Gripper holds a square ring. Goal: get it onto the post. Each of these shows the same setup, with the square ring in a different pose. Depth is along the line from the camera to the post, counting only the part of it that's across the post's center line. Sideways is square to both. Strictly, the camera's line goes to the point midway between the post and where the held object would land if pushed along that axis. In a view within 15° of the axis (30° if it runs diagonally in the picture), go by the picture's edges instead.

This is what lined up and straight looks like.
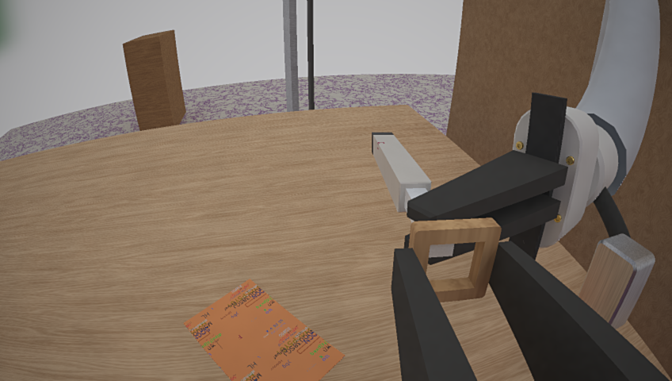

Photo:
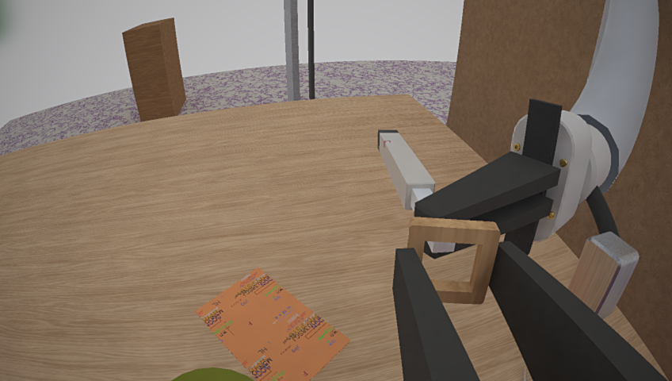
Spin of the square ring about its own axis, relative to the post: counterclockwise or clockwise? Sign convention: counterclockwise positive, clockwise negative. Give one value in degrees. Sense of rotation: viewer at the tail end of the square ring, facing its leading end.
0
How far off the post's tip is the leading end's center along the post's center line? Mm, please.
21.2 mm

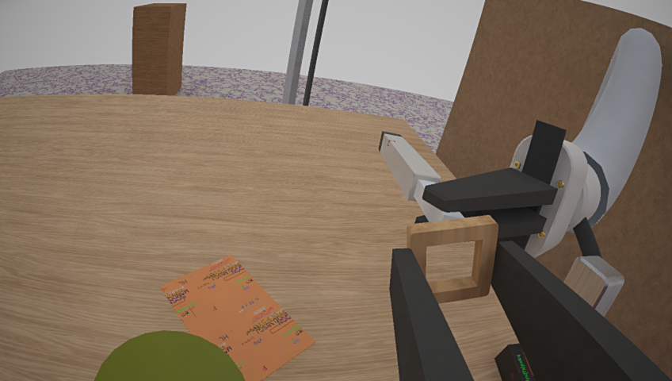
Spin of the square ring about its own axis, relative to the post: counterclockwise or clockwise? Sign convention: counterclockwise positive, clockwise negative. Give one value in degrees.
16
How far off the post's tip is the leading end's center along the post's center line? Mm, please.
24.0 mm

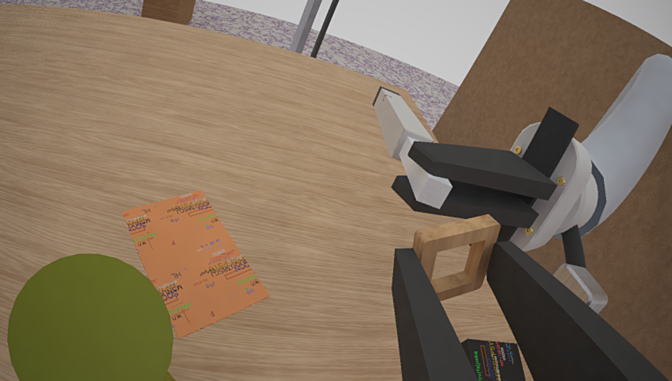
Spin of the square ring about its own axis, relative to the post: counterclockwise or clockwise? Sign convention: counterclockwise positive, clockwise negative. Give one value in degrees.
22
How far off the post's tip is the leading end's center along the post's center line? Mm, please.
14.6 mm

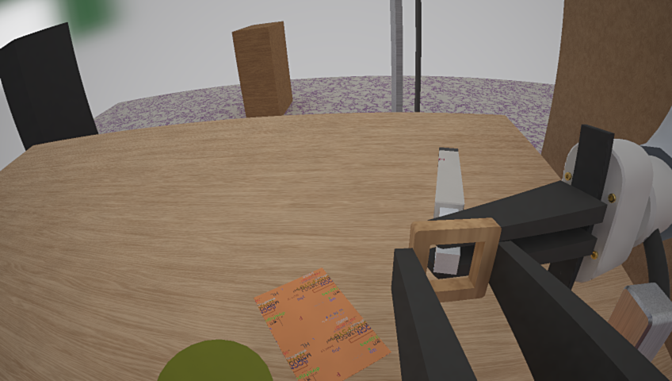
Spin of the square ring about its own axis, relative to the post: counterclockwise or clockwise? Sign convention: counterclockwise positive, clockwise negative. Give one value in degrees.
-1
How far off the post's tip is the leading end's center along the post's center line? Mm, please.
16.3 mm

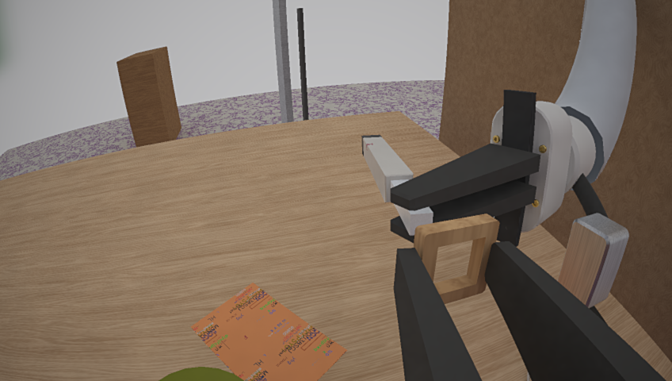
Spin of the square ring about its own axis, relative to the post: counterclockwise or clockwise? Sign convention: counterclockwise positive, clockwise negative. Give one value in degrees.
-2
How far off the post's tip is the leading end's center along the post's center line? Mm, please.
27.3 mm

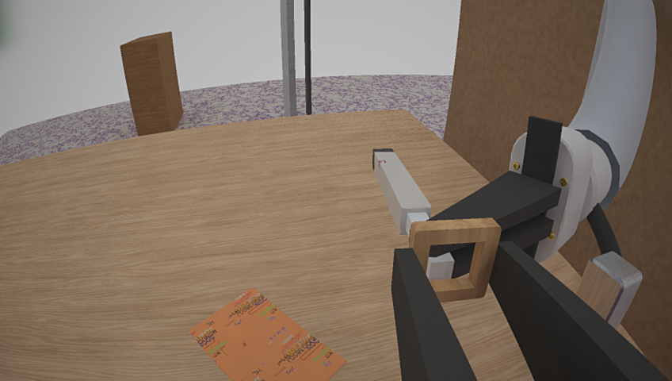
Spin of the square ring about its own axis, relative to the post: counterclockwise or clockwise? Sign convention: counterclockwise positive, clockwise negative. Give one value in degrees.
0
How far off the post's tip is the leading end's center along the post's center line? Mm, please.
11.1 mm

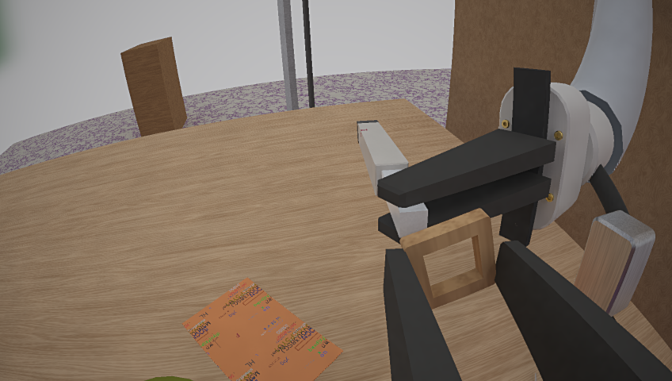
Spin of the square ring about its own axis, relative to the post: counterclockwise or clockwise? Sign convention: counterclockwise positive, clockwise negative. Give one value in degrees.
16
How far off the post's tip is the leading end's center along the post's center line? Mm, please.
7.0 mm
